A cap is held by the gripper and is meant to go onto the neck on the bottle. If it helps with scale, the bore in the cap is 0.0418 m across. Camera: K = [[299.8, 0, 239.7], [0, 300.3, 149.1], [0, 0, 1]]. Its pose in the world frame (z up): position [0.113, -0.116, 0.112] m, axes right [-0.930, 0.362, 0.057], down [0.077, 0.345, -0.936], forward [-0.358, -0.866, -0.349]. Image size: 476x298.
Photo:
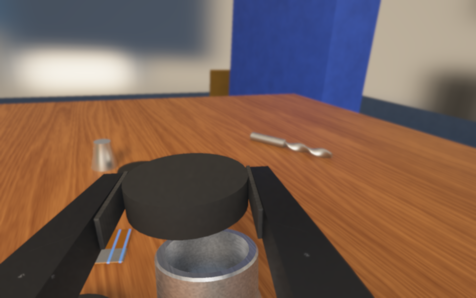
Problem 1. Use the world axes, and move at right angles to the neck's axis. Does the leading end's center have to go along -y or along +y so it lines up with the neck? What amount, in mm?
+y, 2.3 mm
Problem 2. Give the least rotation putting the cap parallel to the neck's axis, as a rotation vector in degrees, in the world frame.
[9, -4, -1]
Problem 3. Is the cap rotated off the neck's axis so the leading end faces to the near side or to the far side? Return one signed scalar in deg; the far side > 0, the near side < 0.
10
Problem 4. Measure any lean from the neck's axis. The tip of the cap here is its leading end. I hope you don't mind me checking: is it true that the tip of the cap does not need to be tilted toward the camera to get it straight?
No
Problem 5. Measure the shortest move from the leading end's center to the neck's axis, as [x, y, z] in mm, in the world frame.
[-5.9, 2.3, 0.4]
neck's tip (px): (207, 248)
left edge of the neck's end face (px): (156, 253)
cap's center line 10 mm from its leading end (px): (187, 180)
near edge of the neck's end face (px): (209, 277)
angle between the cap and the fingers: 90°
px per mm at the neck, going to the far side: 1.2
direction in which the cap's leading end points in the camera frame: [0.01, 0.94, 0.35]
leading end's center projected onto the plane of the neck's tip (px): (191, 249)
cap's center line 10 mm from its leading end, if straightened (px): (188, 178)
